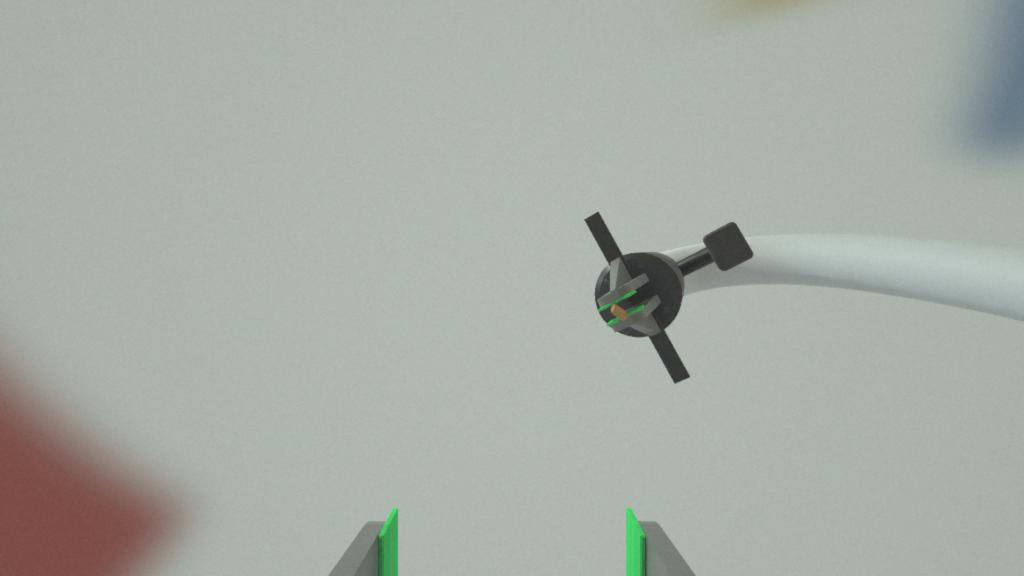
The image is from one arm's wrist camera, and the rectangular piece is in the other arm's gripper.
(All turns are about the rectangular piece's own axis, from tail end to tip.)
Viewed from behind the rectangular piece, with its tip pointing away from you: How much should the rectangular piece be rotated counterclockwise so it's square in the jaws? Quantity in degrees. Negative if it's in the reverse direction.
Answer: 26.2
